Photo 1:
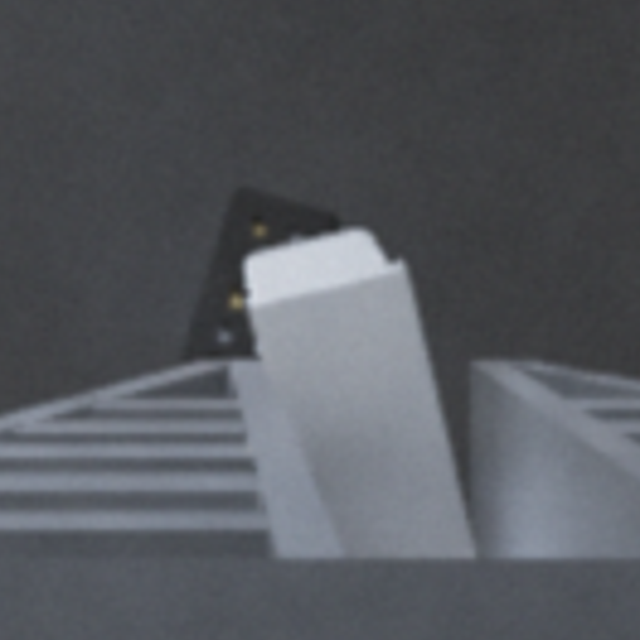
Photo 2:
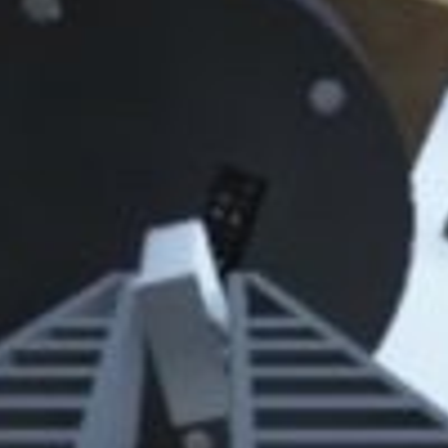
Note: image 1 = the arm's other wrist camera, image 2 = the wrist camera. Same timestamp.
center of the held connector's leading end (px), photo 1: (342, 393)
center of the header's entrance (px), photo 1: (249, 329)
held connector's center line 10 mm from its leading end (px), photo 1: (357, 434)
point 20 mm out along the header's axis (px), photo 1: (260, 391)
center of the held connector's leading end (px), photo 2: (190, 287)
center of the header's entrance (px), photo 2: (225, 227)
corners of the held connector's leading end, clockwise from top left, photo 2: (144, 232), (200, 219), (232, 340), (180, 351)
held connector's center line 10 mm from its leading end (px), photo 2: (188, 317)
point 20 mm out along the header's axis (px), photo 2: (225, 277)
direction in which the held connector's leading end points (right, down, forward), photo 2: [0.00, -0.46, 0.89]
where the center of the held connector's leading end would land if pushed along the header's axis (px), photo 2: (193, 230)
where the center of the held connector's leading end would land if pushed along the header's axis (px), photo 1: (317, 322)

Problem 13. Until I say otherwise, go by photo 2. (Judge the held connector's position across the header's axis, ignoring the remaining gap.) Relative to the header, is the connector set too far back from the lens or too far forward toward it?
Too far back from the lens, 1 mm.

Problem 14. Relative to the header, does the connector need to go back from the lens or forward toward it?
Forward toward the lens, 1 mm.

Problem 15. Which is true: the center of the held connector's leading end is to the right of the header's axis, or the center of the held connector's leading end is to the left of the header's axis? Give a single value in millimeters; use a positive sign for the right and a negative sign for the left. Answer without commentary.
-5

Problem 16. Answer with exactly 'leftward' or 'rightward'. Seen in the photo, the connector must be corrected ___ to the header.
rightward

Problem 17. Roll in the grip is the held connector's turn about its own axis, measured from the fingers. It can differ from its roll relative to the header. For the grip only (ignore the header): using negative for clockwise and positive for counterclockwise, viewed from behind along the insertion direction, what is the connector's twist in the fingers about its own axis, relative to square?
14°

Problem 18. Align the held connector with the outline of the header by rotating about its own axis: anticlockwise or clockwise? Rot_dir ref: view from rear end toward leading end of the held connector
clockwise

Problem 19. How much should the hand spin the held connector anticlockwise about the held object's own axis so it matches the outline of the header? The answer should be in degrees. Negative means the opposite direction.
-31
